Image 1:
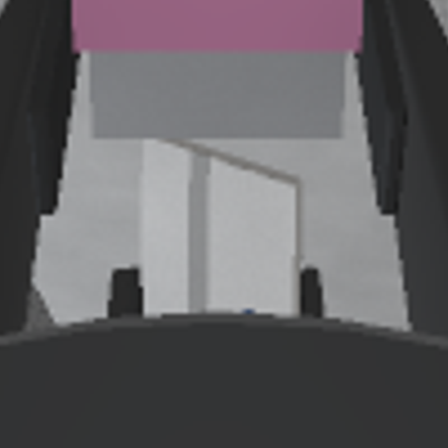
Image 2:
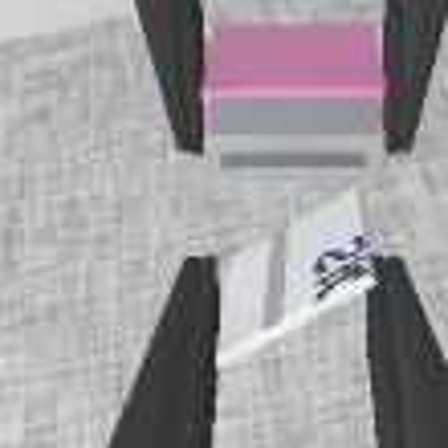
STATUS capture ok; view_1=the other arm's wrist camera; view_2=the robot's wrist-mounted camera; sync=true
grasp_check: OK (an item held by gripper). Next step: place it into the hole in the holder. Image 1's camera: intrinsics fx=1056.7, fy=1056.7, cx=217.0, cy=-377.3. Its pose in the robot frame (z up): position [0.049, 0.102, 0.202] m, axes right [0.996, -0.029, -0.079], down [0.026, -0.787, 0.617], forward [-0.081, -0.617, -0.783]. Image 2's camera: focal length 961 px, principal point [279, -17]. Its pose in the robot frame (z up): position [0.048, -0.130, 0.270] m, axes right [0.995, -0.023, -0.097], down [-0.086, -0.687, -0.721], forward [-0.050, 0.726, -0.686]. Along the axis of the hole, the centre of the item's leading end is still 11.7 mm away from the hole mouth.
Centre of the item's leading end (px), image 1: [220, 155]
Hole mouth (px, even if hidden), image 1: [217, 113]
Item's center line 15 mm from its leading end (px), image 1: [218, 262]
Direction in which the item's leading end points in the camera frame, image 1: [0.02, -1.00, -0.05]
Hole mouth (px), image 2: [294, 160]
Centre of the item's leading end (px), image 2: [296, 227]
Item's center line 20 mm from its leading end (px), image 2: [294, 281]
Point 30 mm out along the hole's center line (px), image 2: [294, 277]
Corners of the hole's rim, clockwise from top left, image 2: [222, 153], [366, 153], [366, 167], [222, 168]
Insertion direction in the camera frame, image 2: [0.01, -0.39, 0.92]
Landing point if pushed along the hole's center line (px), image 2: [296, 185]
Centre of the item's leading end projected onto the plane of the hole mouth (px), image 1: [220, 84]
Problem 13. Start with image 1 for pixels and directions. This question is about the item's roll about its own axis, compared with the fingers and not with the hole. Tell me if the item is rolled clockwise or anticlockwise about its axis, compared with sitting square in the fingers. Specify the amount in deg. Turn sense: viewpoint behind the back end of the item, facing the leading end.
30.4° anticlockwise
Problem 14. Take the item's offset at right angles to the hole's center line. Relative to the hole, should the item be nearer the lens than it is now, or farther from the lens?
Nearer
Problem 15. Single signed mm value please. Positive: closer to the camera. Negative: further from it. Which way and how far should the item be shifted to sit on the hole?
5.1
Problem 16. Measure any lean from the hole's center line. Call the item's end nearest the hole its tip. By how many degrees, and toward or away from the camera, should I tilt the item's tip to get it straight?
15.2 degrees, toward the camera.
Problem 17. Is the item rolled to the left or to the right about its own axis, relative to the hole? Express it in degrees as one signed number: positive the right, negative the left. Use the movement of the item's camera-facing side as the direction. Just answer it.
-30.6
